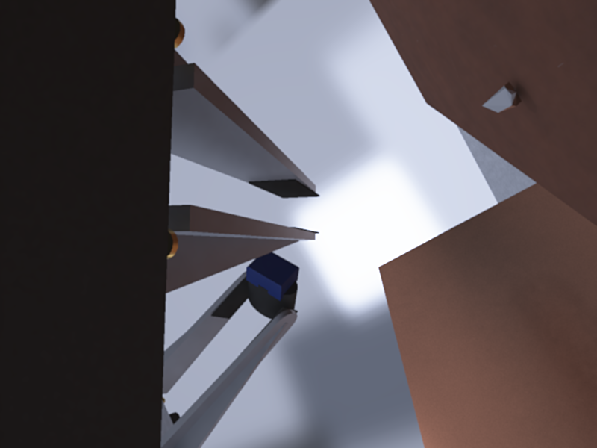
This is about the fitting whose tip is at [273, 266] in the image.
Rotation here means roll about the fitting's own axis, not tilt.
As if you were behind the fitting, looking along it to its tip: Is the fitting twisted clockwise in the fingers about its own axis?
yes
